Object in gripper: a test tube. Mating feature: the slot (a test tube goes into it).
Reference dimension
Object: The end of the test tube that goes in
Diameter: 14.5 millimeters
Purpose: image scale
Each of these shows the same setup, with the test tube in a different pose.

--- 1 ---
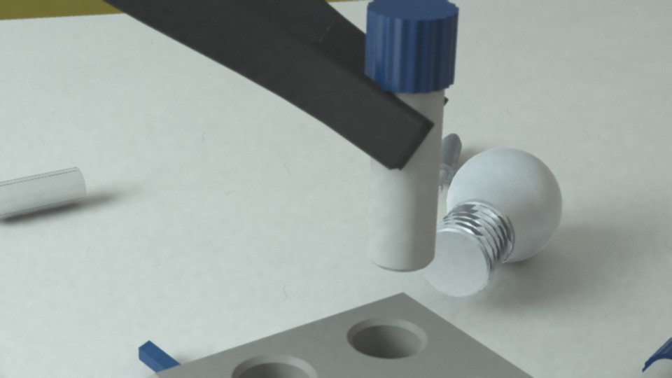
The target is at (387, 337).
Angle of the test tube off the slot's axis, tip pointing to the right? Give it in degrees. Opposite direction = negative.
0
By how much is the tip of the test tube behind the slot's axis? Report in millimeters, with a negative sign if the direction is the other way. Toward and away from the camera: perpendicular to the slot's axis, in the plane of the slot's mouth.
-0.4
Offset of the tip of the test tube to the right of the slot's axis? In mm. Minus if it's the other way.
2.1

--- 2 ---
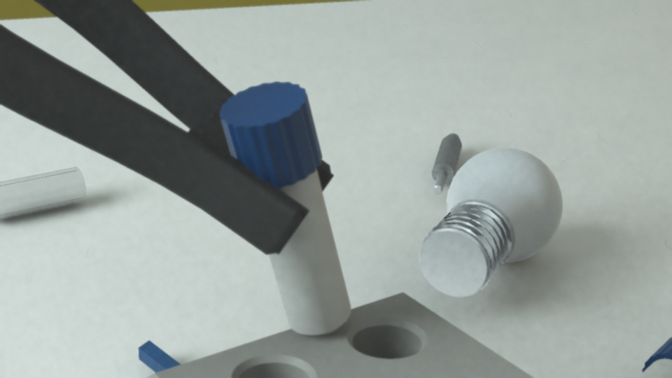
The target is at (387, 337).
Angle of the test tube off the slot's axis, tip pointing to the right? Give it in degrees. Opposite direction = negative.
13
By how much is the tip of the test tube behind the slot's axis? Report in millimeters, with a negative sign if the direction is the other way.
4.0
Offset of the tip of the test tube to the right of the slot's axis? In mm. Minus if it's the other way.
-15.0

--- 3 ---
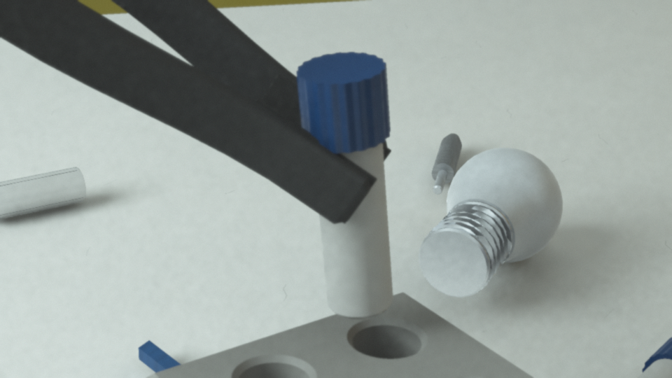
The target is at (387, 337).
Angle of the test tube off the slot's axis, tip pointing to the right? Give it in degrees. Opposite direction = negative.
6
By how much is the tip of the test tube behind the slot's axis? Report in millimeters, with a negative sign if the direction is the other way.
1.4
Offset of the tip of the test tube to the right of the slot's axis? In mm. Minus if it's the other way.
-6.2
